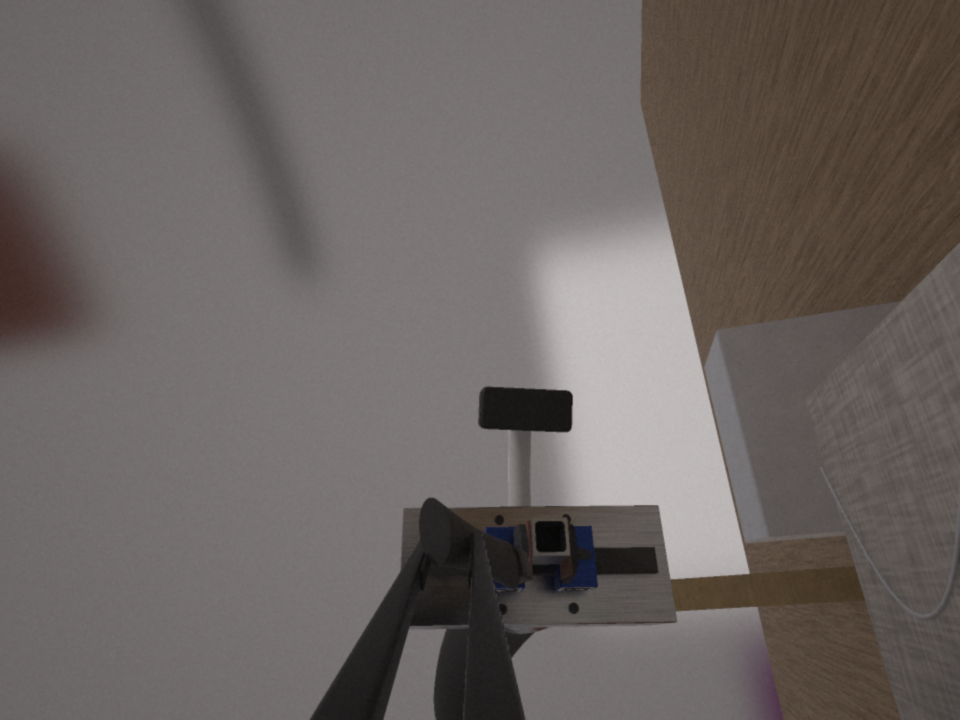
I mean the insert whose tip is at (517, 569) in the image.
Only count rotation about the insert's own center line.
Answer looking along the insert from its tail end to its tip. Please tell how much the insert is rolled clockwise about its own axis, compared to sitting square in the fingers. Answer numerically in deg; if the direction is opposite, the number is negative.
-11
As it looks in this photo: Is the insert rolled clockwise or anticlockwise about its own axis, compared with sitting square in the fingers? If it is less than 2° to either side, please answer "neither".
anticlockwise
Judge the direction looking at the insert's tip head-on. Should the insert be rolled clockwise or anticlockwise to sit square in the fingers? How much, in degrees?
11° anticlockwise
